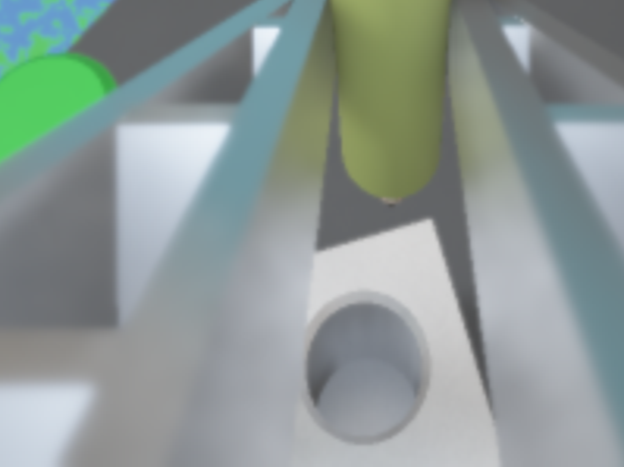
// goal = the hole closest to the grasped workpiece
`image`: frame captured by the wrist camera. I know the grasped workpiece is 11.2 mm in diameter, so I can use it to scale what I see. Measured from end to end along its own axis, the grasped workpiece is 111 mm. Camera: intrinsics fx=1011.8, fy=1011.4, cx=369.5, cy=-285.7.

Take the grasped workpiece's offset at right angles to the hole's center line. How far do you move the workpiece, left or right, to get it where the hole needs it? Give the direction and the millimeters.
4 mm left
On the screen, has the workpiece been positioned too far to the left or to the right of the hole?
It has been positioned too far to the right.
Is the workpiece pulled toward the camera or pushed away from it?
pushed
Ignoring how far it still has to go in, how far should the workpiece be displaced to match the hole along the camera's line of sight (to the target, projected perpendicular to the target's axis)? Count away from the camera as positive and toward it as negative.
-10 mm
